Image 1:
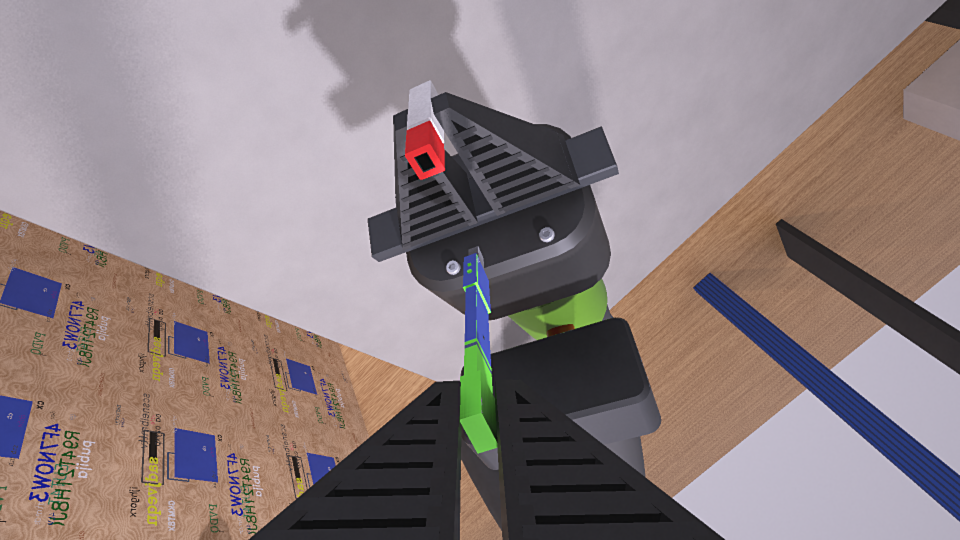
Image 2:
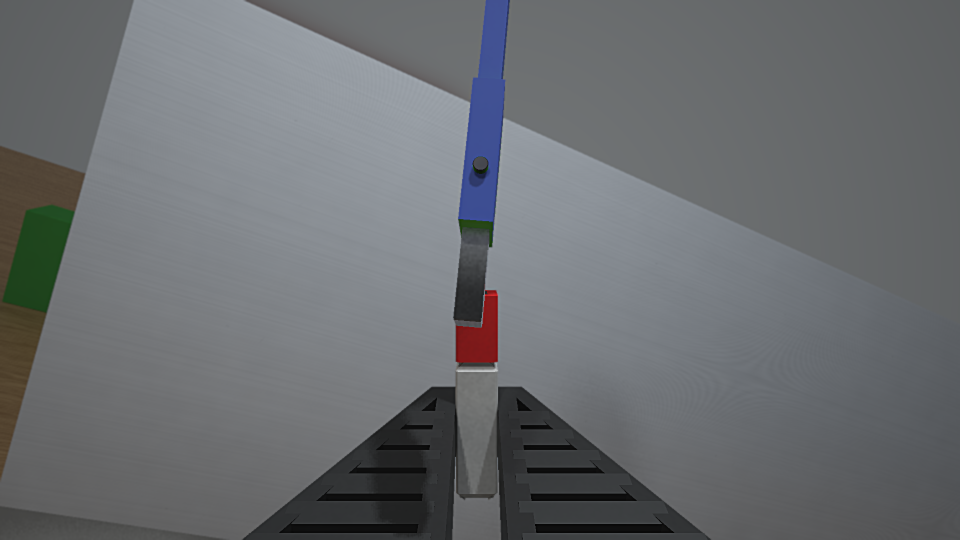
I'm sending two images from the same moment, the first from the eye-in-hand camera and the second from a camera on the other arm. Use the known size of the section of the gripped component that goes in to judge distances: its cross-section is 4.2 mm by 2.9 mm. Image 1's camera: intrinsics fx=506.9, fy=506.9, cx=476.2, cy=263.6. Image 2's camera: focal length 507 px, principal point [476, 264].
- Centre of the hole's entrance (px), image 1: [425, 162]
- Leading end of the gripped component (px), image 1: [476, 253]
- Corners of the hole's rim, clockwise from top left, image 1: [415, 157], [426, 152], [434, 167], [423, 171]
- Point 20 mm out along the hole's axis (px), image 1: [423, 215]
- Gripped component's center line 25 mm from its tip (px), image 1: [476, 297]
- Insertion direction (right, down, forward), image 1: [-0.06, -0.71, 0.70]
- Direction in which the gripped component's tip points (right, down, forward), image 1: [-0.01, -0.44, 0.90]
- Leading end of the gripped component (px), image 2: [467, 323]
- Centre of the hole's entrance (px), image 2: [476, 292]
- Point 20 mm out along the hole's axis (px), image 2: [476, 173]
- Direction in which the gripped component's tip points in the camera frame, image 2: [-0.09, 0.96, -0.26]
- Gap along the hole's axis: 1 mm
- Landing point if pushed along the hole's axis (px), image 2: [467, 332]
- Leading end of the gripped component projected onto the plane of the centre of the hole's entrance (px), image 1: [476, 251]
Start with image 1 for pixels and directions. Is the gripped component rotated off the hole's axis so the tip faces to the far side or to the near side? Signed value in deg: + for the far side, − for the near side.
19
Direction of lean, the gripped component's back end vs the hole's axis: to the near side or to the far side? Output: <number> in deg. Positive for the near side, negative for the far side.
19
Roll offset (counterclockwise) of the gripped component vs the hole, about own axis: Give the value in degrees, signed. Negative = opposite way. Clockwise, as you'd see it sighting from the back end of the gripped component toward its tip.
-2
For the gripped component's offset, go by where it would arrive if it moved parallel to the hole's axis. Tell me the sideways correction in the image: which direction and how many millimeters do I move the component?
Left, 12 mm
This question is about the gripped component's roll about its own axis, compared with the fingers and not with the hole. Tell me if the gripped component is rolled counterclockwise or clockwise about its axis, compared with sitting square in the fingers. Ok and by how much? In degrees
21° counterclockwise
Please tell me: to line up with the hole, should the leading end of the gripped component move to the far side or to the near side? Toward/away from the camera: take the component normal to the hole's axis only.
Near side
